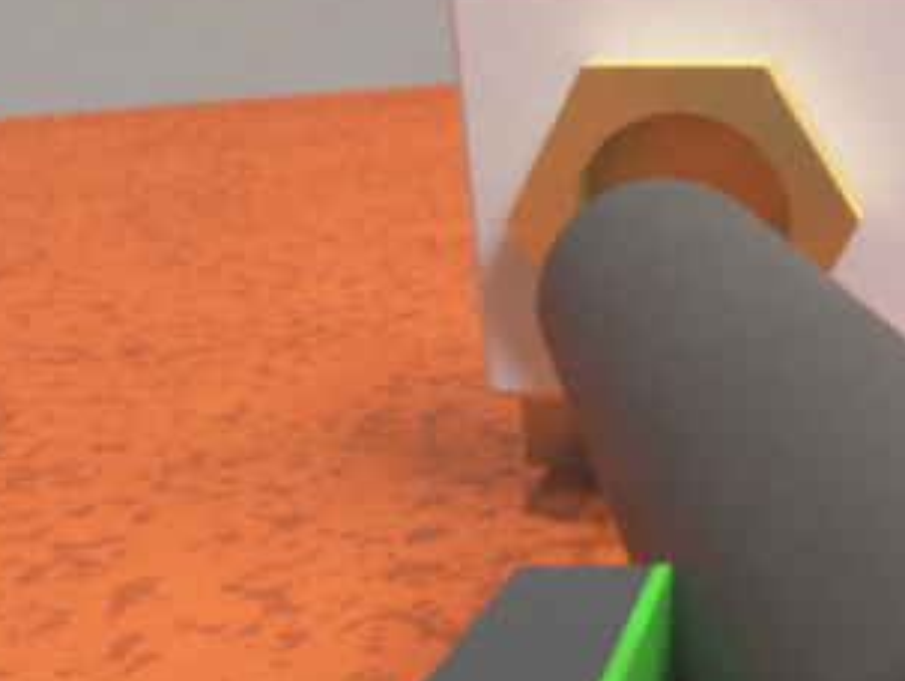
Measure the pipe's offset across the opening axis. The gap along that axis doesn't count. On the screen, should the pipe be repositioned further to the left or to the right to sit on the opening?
It should be repositioned further to the left.

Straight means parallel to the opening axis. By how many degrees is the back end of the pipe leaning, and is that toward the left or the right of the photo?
20.1°, toward the right.

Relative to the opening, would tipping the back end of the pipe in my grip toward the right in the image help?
No

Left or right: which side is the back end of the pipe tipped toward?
Right

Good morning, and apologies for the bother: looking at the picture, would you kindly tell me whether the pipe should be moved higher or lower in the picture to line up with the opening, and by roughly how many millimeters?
Higher, by 2.9 mm
